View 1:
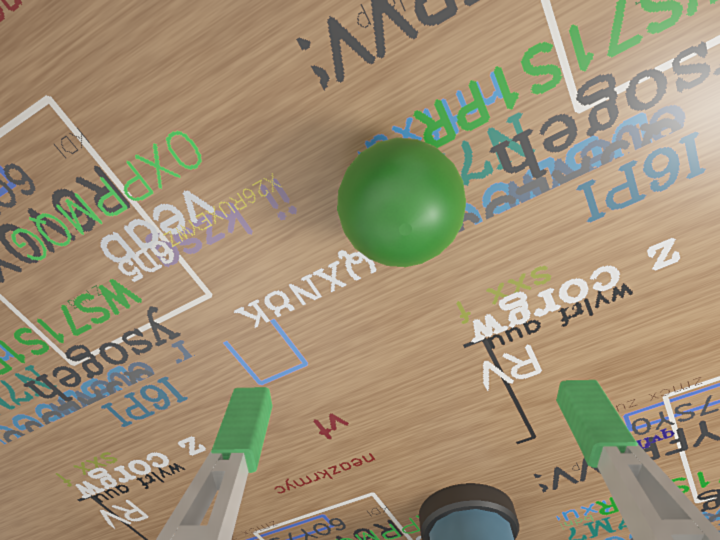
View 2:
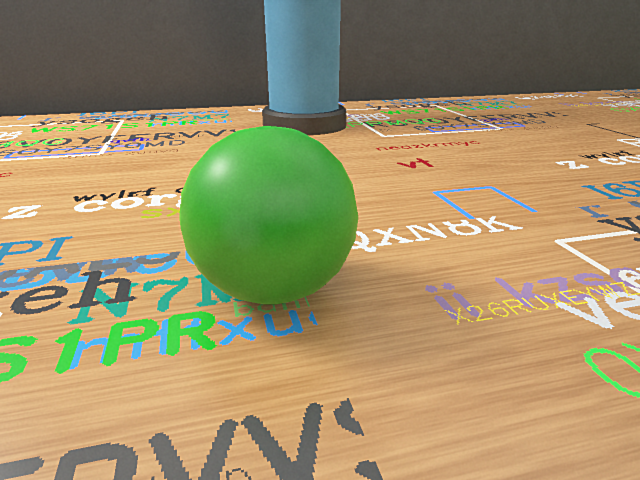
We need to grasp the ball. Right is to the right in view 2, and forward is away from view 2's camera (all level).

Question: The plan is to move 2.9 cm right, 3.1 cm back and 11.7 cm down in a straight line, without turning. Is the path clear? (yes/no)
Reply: no
